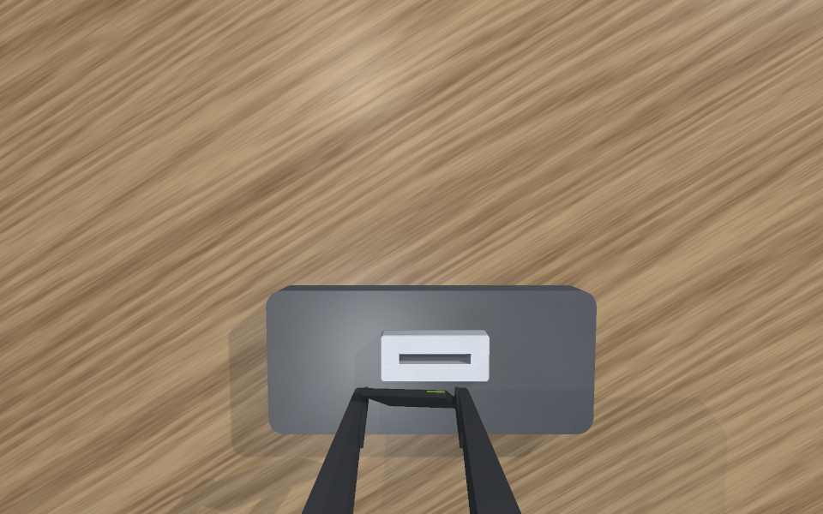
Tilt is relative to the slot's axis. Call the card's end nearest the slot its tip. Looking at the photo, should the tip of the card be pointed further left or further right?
It should be pointed further left.
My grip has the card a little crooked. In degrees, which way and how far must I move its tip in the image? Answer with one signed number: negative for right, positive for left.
10°
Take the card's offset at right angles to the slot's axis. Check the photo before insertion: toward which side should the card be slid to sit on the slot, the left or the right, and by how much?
The right, 5 mm
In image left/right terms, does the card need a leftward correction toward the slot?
No
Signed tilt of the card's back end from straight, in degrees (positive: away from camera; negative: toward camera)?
-28°
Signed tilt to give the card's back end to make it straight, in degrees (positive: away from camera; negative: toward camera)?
+28°
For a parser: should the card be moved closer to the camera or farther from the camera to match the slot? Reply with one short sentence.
It should be moved closer to the camera.
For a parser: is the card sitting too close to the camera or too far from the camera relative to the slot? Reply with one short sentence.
It is too far from the camera.
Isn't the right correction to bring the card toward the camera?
Yes
